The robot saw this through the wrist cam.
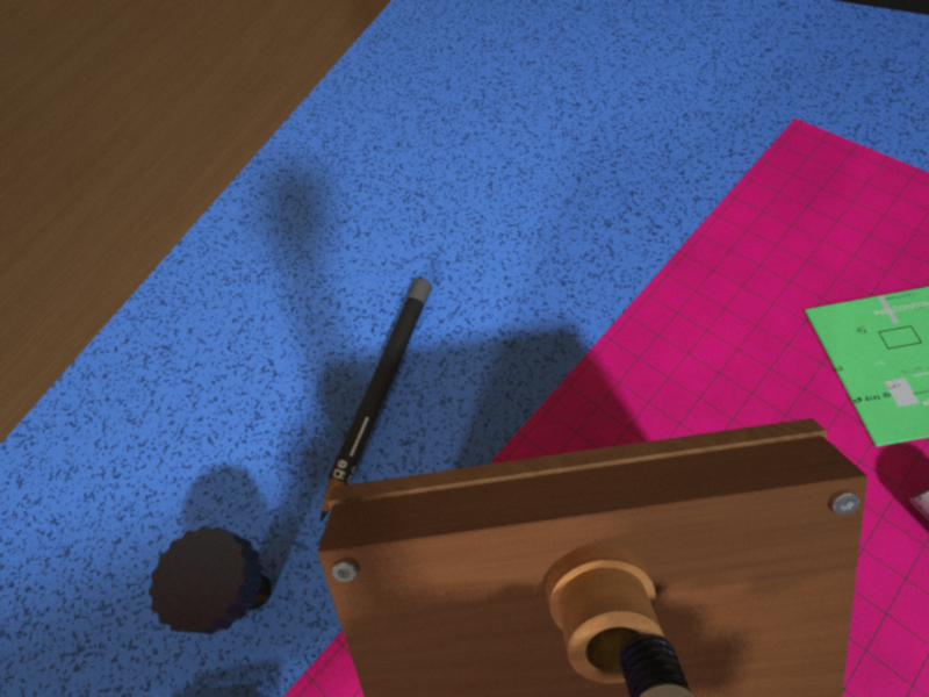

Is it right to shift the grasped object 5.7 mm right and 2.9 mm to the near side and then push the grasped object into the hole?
Not yet. That move goes the wrong way. Move the grasped object 5.7 mm left and 2.9 mm to the near side. Then slide it straight in.
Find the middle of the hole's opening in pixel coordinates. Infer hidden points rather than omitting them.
[616, 649]
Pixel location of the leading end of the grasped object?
[645, 653]
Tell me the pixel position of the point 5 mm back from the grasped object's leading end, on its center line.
[653, 674]
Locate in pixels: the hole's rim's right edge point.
[646, 642]
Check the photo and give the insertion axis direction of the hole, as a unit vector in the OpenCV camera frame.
[-0.01, -0.37, 0.93]
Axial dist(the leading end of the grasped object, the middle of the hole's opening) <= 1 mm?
yes
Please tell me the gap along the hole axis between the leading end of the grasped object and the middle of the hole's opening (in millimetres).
0.1 mm
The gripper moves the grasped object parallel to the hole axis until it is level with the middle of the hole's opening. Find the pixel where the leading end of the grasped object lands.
[645, 652]
